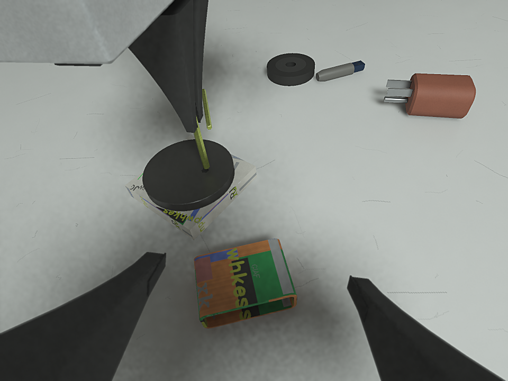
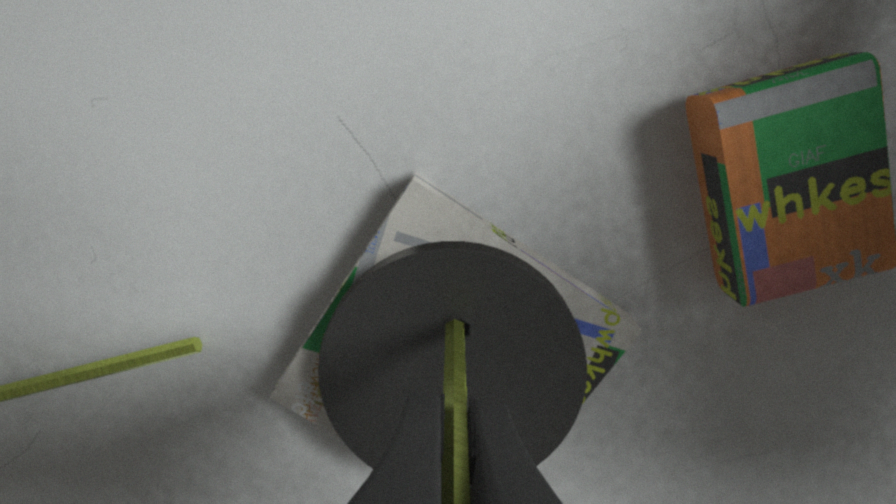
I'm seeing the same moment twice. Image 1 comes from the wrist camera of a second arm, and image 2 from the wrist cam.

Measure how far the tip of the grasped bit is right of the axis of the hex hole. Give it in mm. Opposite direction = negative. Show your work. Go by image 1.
Tip at (206, 167), hex hole at (205, 169)
Gap along the axis ≈ 1.5 mm
Pushed straight in, it lands at (207, 168)
Its miss has a component of 2.3 px right
Scale that way ≈ 1.48 px/mm
Offset = 2.3 / 1.48 = 1.6 mm
So: 1.6
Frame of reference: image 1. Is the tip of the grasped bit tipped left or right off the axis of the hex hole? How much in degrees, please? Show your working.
Tip at (206, 167)
30 mm back along its center line: (196, 132)
If it were straight, that would be at (197, 132)
The difference has a component of 0.2 px left
At about 1.66 px/mm, that's 0.2 / 1.66 = 0.1 mm
Its tail end leans asin(0.1 / 30) = 0° that way
So: 0°
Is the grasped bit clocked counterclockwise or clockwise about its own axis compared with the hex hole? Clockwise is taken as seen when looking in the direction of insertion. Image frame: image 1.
counterclockwise
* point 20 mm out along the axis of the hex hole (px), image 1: (198, 147)
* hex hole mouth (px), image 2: (459, 330)
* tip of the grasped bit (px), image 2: (454, 327)
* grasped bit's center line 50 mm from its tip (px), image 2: (455, 462)
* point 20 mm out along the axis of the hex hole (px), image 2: (460, 370)
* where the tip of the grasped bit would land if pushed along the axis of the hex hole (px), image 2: (454, 324)
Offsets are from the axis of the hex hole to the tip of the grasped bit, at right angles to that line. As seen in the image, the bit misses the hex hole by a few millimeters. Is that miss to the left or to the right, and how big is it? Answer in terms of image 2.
To the left, 1.0 mm
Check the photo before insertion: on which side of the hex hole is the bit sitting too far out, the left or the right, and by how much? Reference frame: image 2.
The left, 1.0 mm
